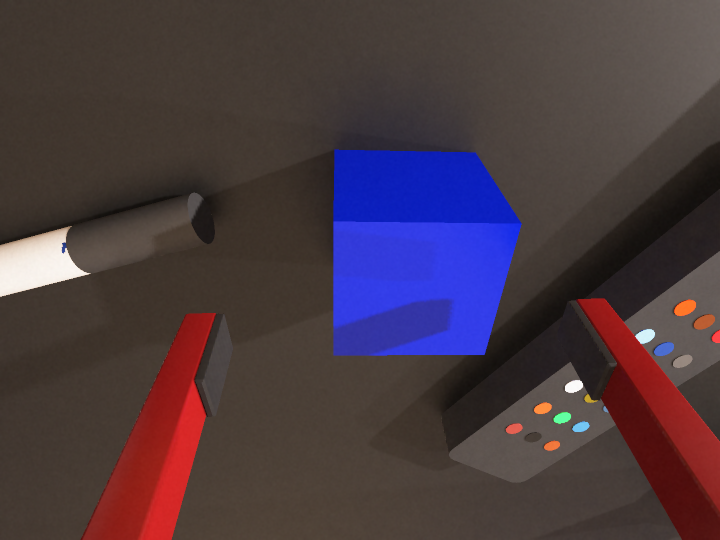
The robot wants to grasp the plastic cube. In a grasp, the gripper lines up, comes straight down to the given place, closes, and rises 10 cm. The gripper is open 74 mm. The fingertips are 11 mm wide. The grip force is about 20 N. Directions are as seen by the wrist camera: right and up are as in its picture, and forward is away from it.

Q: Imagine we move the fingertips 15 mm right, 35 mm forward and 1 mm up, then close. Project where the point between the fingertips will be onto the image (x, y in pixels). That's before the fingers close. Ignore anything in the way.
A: (437, 307)

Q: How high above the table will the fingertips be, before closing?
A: 30 mm

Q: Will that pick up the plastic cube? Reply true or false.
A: true

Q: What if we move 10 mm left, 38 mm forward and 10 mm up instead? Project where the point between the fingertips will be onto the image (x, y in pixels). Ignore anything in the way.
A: (353, 275)

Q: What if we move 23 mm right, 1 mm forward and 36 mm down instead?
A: (500, 483)

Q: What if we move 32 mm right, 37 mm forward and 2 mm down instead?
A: (491, 315)

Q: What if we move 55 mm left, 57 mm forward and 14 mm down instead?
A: (225, 344)

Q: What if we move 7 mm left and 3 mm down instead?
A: (365, 336)
